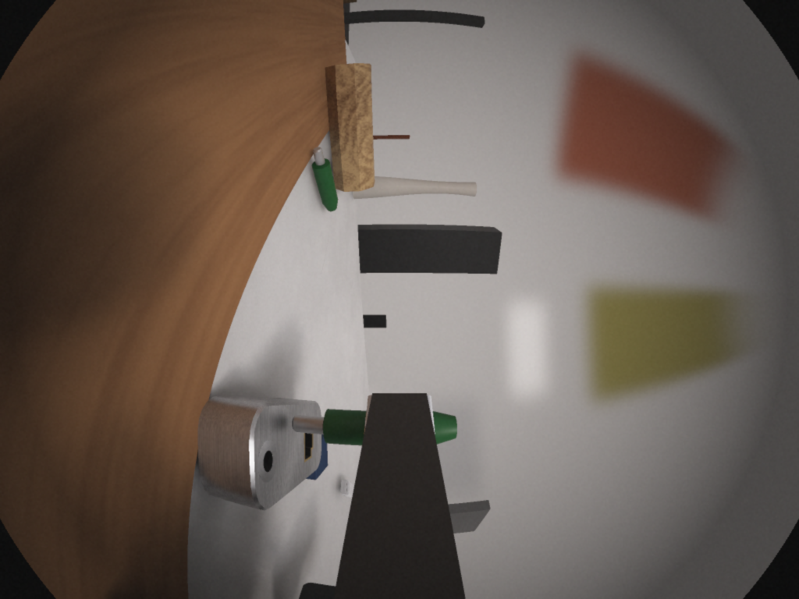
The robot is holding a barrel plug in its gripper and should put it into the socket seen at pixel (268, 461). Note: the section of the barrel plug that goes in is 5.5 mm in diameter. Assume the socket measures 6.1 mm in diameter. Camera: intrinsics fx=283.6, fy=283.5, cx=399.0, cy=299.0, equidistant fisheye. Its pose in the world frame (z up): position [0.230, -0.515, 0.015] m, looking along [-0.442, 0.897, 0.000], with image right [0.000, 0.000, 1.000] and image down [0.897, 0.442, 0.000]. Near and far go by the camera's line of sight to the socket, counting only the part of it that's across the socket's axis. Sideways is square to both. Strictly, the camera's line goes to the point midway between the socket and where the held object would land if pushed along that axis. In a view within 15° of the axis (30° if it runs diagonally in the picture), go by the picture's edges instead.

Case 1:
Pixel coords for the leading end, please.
[293, 423]
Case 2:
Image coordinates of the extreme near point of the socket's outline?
[263, 461]
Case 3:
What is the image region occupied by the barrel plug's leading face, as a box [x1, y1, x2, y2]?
[291, 417, 296, 428]
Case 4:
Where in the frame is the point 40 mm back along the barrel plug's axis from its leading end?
[423, 428]
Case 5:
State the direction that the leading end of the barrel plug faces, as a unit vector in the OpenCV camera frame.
[-1.00, 0.00, 0.00]
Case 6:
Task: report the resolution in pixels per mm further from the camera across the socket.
1.6
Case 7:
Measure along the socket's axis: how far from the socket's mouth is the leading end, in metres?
0.0016 m
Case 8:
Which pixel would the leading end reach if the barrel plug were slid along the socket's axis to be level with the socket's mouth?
[289, 422]
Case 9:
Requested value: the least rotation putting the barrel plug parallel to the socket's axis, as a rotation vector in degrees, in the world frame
[0, 0, 0]
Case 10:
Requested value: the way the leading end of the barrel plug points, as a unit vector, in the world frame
[0.00, 0.00, -1.00]
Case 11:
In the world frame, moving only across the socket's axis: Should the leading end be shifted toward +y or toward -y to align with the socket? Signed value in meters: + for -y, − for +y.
0.0143
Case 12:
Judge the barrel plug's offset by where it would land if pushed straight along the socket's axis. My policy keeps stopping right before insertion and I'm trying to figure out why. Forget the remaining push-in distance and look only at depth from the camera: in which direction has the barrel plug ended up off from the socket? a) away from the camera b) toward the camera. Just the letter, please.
a
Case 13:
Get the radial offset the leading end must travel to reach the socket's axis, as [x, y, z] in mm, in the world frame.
[11.5, -14.3, 0.0]
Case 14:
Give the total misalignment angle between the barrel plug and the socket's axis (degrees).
0.0°
